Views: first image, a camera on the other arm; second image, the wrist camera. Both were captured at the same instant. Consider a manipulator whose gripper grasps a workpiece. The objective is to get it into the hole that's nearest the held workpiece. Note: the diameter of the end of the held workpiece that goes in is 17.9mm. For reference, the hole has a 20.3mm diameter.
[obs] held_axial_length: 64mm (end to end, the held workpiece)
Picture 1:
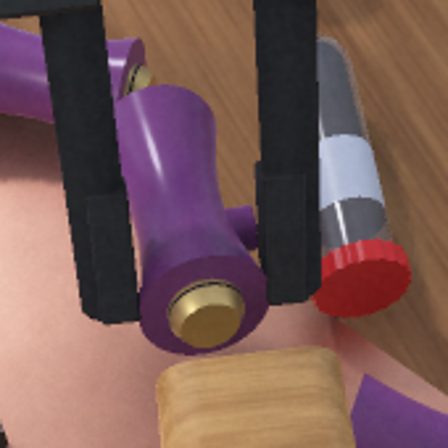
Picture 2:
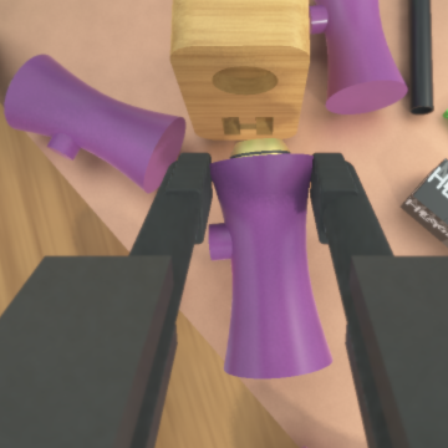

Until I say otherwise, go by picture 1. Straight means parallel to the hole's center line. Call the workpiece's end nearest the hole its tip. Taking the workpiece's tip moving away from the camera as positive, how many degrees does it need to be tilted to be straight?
10°
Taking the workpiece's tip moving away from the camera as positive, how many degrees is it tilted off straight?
-10°
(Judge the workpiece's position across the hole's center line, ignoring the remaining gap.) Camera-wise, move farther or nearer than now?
Farther
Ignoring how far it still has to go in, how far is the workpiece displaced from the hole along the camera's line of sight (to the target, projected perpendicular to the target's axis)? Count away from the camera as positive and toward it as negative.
-2 mm
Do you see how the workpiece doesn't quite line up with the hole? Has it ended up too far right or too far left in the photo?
It's ended up too far left.
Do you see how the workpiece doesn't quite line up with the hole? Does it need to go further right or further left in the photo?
It needs to go further right.
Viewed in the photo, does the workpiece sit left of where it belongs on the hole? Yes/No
Yes
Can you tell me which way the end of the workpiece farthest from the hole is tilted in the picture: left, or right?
Left
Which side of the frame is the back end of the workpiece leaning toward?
Left
